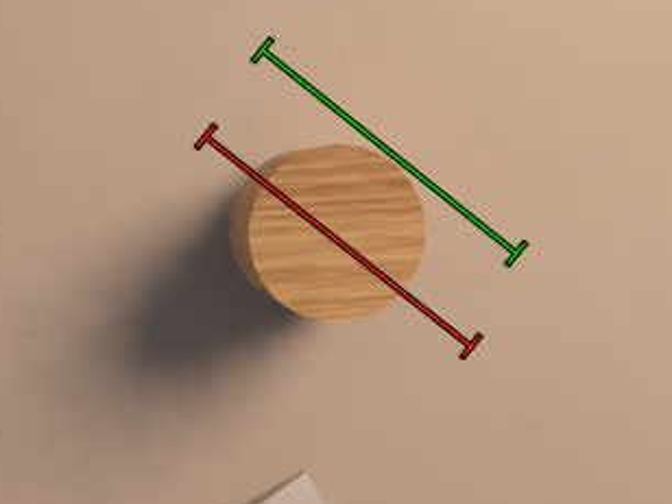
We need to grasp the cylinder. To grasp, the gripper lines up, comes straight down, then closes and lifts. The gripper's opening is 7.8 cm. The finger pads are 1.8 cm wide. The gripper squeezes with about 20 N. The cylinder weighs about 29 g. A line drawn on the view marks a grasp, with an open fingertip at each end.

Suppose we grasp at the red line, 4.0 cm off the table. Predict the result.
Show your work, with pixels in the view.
Open fingertips: (205, 136) and (470, 346)
Way in: clear.
Between the pads: nothing. They close 0.3 cm short of it.
Answer: The fingers miss it, and close on air.
